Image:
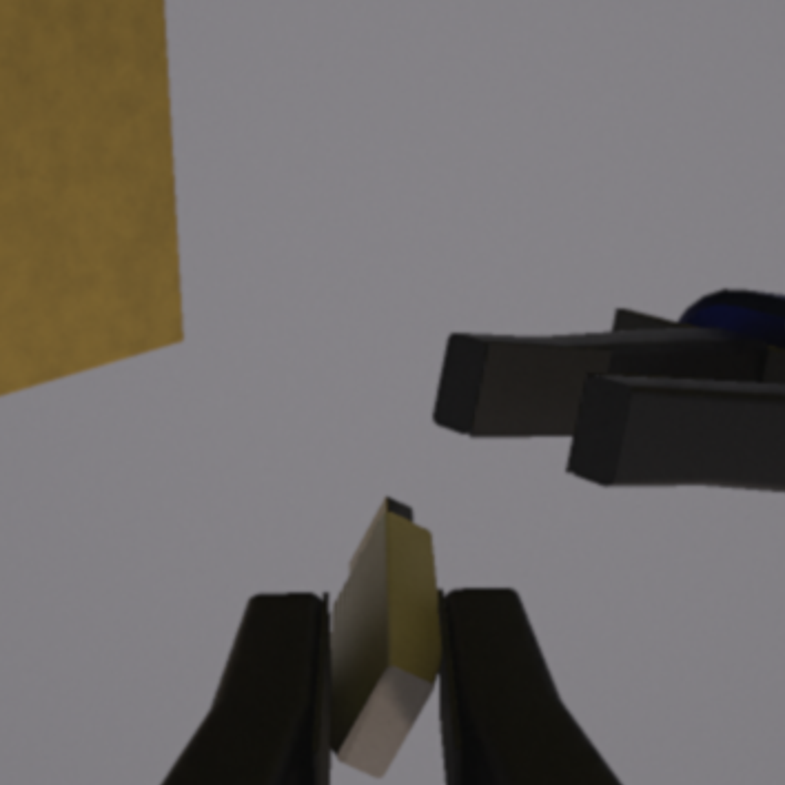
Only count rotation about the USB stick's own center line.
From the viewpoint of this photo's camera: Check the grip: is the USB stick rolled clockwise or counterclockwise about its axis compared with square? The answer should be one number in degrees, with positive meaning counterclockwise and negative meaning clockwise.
-28.5
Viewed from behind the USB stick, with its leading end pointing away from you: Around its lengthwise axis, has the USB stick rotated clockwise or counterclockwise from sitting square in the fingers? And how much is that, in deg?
clockwise, 28.5 degrees
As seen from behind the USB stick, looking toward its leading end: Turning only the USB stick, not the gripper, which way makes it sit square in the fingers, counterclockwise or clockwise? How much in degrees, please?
counterclockwise, 28.5 degrees
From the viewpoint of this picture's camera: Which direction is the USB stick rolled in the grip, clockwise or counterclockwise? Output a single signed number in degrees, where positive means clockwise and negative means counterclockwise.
28.5
